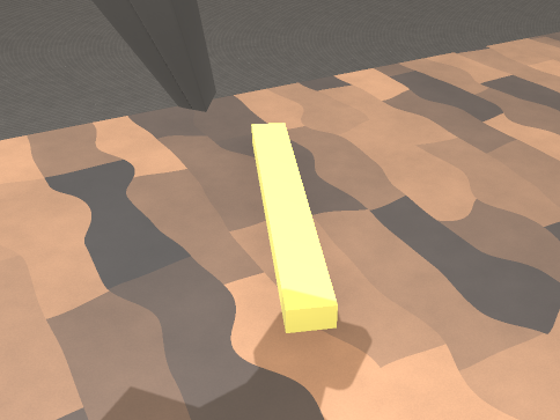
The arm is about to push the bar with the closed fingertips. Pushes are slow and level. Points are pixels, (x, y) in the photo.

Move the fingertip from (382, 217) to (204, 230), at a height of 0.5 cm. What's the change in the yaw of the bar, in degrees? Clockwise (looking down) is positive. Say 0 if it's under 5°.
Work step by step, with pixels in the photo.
In the photo, it goes mostly left.
The center of mass is at (285, 204).
The push's line passes below the center of mass.
Pushing left, below the center of mass, turns it clockwise.
Answer: 36
